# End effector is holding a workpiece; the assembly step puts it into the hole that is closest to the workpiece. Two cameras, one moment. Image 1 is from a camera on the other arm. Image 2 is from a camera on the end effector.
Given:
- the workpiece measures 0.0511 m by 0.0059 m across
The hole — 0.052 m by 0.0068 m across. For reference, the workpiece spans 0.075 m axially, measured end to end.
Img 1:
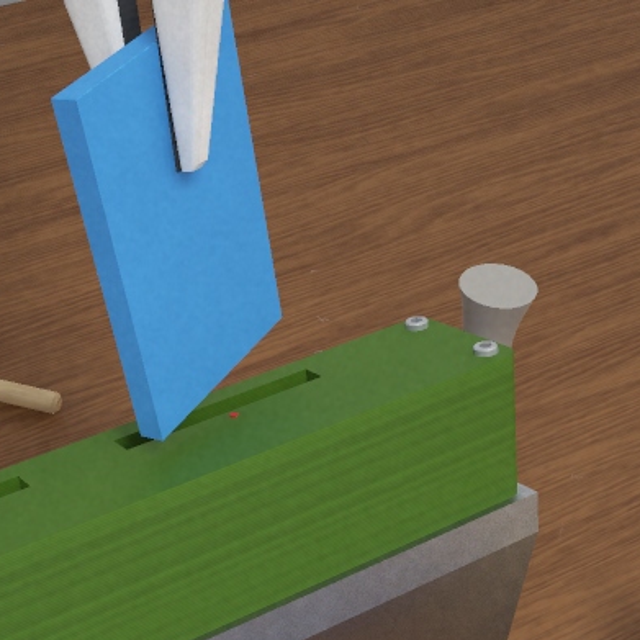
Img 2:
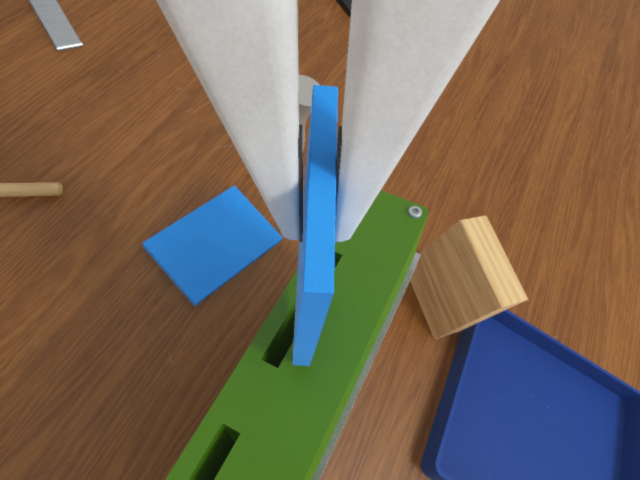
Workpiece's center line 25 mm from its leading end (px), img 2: x=308, y=266
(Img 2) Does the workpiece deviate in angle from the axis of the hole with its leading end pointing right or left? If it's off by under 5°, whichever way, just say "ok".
ok
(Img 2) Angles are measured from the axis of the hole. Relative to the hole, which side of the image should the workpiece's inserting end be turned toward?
Right
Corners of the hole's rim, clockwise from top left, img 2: x=327, y=248, x=342, y=254, x=277, y=368, x=260, y=359
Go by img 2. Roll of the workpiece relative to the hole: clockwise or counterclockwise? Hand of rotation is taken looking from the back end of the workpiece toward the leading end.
Counterclockwise
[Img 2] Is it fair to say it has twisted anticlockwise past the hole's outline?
Yes
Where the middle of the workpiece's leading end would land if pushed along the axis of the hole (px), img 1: x=219, y=407
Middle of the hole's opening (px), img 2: x=304, y=303
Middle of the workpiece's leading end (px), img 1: x=214, y=374
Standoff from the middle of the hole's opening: 8 mm
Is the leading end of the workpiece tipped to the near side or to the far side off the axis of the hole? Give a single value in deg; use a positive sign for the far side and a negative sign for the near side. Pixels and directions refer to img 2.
10
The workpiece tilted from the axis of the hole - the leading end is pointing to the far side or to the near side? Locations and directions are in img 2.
Far side
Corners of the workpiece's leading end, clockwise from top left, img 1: x=261, y=314, x=282, y=318, x=163, y=441, x=141, y=436
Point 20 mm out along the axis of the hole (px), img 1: x=207, y=324
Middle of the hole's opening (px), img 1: x=219, y=407
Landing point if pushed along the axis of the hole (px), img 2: x=304, y=303
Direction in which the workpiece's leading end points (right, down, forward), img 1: [0.19, 0.74, 0.65]
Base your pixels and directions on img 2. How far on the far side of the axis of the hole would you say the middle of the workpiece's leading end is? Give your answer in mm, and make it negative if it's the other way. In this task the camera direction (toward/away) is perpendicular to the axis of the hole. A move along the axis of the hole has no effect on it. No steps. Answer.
0
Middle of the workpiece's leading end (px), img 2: x=304, y=292
